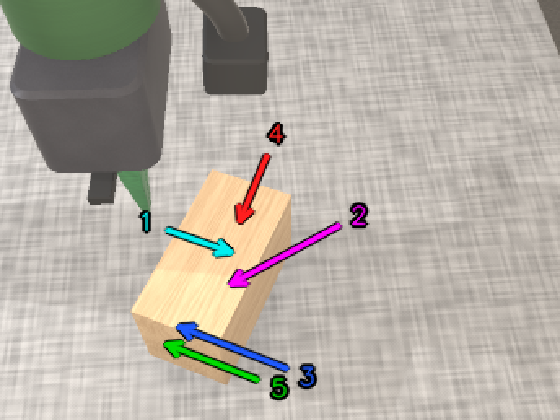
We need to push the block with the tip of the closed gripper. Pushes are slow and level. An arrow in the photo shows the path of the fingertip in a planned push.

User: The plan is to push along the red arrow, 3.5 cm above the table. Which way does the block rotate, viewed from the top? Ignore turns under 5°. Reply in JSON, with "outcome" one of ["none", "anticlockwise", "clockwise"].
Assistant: {"outcome": "none"}
